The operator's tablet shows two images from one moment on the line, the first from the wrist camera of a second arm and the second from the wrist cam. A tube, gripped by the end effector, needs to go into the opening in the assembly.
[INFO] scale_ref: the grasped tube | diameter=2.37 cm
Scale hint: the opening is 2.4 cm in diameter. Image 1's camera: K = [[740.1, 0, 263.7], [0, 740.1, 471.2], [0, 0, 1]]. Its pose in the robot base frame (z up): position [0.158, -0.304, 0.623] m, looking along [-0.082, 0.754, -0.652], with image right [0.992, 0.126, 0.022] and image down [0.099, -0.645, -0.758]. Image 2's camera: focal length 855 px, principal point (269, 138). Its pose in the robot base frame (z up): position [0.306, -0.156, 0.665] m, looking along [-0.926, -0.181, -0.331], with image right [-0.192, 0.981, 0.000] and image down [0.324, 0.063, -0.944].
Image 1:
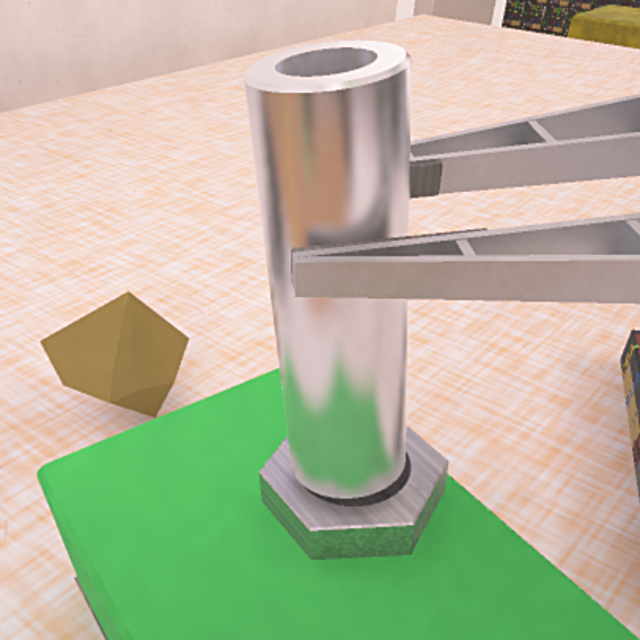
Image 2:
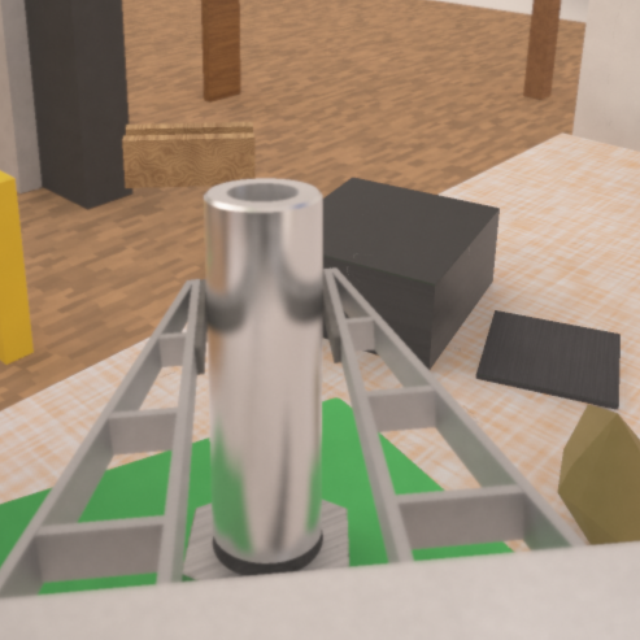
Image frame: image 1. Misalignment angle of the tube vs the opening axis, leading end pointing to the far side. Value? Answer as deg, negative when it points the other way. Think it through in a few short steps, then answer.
Leading end at (347, 458)
50 mm back along its center line: (335, 228)
If it were straight, that would be at (348, 232)
The difference has a component of 4.7 px to the far side
At about 2.85 px/mm, that's 4.7 / 2.85 = 1.6 mm
Its rear end leans asin(1.6 / 50) = 2° that way, so its leading end points to the near side
Final answer: -2

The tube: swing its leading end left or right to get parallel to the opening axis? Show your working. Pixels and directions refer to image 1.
Leading end at (347, 458)
50 mm back along its center line: (335, 228)
If it were straight, that would be at (348, 232)
The difference has a component of 13.8 px left
At about 6.19 px/mm, that's 13.8 / 6.19 = 2.2 mm
Its rear end leans asin(2.2 / 50) = 3° that way, so its leading end points right
Final answer: left

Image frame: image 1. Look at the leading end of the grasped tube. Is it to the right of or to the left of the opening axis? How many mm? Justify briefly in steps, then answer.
Leading end at (347, 458), opening at (353, 465)
Gap along the axis ≈ 2.1 mm
Pushed straight in, it lands at (347, 465)
Its miss has a component of 5.6 px left
Scale that way ≈ 4.79 px/mm
Offset = 5.6 / 4.79 = 1.2 mm
Final answer: left, 1.2 mm
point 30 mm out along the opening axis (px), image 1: (354, 345)
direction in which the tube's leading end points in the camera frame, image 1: [0.12, 0.74, 0.66]
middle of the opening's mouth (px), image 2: (267, 537)
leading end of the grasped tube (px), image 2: (267, 525)
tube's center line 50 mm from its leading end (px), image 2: (264, 308)
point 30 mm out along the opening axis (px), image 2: (260, 413)
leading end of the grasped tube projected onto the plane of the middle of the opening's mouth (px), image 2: (267, 534)
